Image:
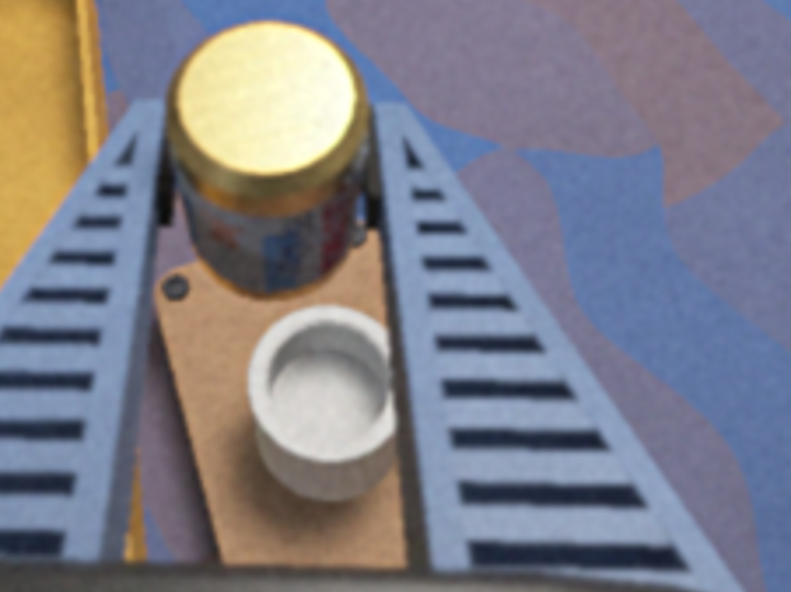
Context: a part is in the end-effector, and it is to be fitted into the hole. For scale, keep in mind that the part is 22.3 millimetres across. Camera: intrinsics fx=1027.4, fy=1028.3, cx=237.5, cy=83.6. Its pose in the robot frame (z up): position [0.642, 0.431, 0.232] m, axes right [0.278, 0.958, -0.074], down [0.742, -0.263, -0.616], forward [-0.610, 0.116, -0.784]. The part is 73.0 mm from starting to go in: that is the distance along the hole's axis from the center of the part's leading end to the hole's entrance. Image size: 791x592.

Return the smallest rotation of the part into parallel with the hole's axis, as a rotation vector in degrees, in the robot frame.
[0, -6, 0]
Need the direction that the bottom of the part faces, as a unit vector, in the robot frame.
[-0.10, 0.01, -0.99]
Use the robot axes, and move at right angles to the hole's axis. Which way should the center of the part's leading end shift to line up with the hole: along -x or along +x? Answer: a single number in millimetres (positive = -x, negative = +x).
6
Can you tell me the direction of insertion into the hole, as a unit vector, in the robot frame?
[0.00, 0.00, -1.00]
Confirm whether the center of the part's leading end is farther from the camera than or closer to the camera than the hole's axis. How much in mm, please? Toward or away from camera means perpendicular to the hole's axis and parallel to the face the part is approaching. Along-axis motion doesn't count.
Closer, 8 mm
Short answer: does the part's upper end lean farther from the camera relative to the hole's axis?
No
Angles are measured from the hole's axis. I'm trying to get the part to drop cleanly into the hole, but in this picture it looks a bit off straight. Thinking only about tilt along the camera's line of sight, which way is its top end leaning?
Toward the camera
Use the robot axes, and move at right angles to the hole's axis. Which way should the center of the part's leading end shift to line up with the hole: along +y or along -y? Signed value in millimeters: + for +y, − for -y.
10
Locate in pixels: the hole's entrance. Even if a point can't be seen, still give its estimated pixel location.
(328, 379)
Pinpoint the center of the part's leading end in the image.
(272, 228)
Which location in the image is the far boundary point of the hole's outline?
(324, 322)
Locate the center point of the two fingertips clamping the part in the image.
(269, 120)
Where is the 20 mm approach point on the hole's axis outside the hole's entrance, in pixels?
(327, 336)
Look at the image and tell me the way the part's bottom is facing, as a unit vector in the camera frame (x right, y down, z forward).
[0.05, 0.53, 0.84]
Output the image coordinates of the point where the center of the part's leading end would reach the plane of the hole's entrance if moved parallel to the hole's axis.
(290, 422)
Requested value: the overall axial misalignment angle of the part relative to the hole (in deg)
6°
